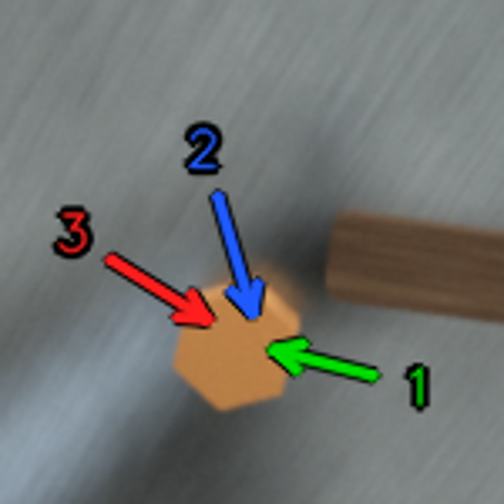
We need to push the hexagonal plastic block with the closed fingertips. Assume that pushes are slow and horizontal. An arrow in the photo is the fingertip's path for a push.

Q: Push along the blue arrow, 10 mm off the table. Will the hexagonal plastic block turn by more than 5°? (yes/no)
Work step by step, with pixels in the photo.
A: The push goes from (217, 196) to (252, 312).
In the photo, it goes mostly down.
The center of mass is at (238, 341).
The push's line passes right of the center of mass.
Pushing down, right of the center of mass, turns it clockwise.
Answer: yes
